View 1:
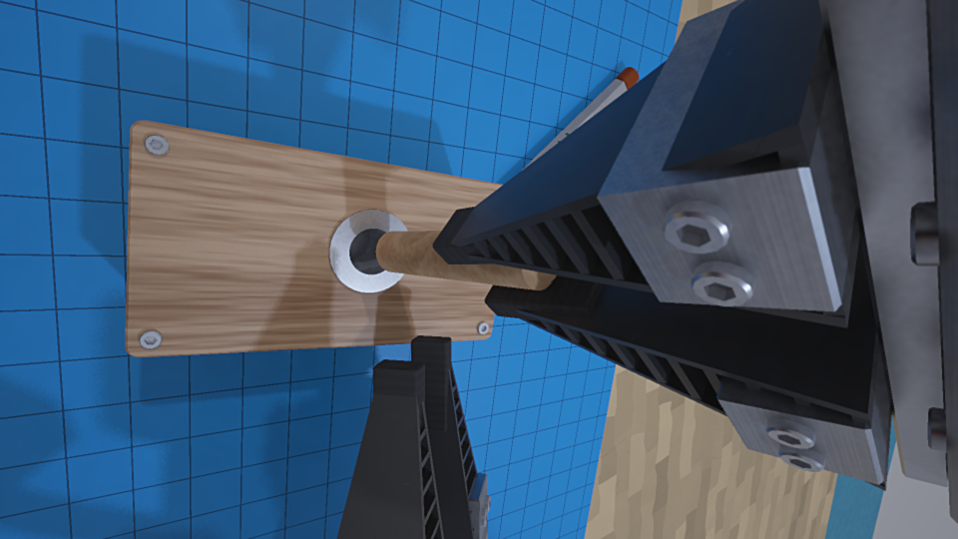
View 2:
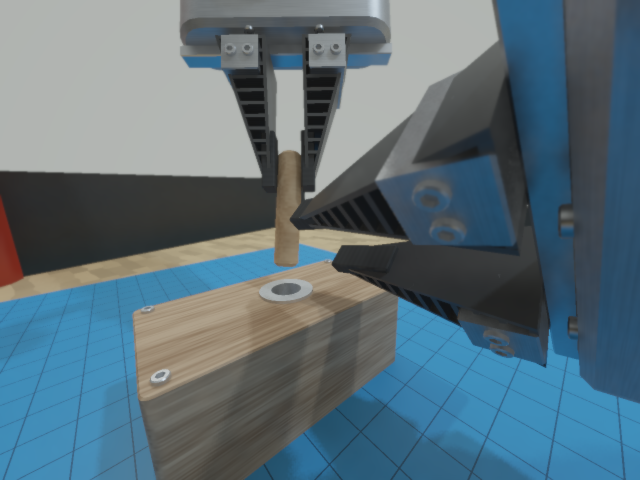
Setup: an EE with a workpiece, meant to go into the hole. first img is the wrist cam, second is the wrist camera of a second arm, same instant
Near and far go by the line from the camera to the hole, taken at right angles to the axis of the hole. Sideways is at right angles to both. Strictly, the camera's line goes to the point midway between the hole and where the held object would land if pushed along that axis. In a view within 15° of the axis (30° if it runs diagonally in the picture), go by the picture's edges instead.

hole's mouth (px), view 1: (373, 251)
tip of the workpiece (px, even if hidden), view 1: (391, 251)
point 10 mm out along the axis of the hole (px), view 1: (383, 257)
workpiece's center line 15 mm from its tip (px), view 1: (420, 253)
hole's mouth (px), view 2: (286, 288)
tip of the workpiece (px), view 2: (285, 266)
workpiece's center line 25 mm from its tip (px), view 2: (288, 218)
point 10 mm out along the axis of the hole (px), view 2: (285, 270)
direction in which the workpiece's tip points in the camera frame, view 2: [-0.04, 1.00, -0.03]
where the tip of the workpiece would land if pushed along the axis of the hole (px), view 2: (287, 286)
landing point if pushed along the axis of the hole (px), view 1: (379, 245)
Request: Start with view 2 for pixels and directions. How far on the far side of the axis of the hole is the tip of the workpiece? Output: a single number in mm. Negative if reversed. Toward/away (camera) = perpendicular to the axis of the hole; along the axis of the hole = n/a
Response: 2.9
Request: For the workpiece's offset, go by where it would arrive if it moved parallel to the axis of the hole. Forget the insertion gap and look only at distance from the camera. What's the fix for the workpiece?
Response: Move it toward the camera.
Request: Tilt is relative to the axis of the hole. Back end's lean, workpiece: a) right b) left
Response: a
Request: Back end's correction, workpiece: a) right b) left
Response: b
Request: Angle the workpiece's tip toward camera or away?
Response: away
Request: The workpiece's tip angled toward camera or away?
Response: toward
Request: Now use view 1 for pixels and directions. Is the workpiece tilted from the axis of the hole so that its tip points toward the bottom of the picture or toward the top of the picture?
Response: down
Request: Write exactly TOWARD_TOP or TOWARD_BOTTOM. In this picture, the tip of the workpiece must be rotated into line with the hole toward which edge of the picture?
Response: TOWARD_TOP
